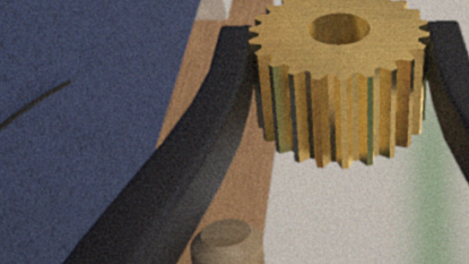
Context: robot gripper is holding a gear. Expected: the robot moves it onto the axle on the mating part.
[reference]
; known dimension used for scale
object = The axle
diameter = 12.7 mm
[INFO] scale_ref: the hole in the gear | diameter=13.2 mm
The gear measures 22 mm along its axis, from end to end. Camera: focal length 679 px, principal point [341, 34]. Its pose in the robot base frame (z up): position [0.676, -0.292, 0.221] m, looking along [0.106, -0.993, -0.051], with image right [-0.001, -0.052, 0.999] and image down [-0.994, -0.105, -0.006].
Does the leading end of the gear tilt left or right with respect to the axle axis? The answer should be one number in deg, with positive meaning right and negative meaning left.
0.9
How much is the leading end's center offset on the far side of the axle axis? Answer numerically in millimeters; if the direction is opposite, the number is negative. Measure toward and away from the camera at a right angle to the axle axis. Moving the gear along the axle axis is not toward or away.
37.5
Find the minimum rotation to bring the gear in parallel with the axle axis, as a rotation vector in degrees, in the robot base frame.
[-1, 1, -14]
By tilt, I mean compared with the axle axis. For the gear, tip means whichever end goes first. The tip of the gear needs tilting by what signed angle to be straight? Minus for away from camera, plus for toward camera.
+14.2°
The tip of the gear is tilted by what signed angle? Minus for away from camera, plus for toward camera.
-14.2°
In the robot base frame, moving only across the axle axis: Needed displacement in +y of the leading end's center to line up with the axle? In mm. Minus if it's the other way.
37.2
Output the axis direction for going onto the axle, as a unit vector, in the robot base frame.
[-0.92, -0.39, 0.01]
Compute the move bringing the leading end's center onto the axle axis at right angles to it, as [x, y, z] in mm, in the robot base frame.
[-16.0, 37.2, -18.3]
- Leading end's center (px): [340, 111]
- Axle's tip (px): [225, 232]
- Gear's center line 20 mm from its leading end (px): [339, 36]
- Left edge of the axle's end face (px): [200, 234]
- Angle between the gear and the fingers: 90.0°
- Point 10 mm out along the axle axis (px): [221, 181]
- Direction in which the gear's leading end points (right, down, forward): [0.02, 0.86, 0.52]
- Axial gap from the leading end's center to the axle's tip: 5.1 mm
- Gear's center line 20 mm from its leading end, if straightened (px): [338, 27]
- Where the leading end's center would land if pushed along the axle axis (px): [341, 132]
